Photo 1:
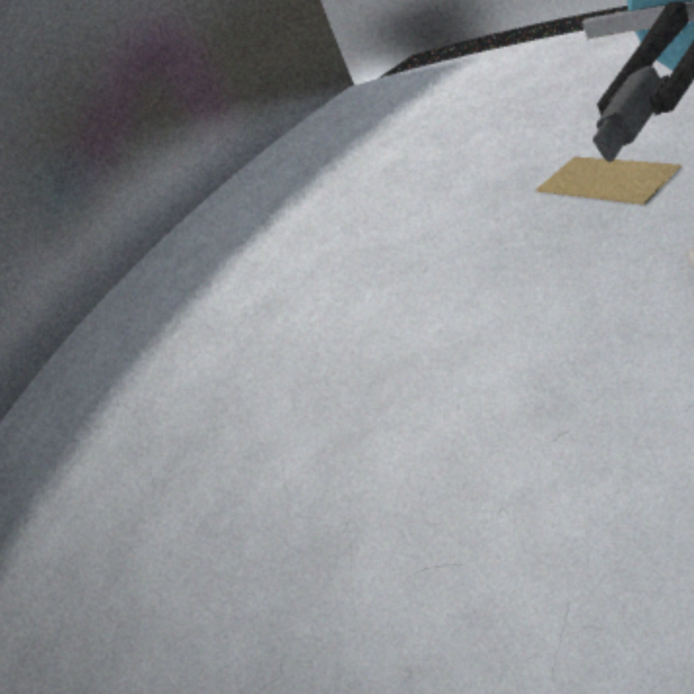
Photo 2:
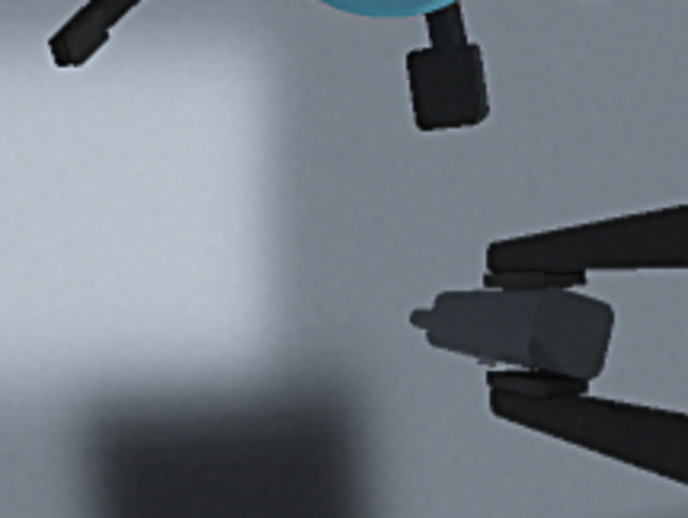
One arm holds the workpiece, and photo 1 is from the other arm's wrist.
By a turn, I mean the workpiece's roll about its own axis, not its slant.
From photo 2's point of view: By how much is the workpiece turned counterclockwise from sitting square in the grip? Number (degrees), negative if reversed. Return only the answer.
-17
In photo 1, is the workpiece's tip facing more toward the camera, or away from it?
toward
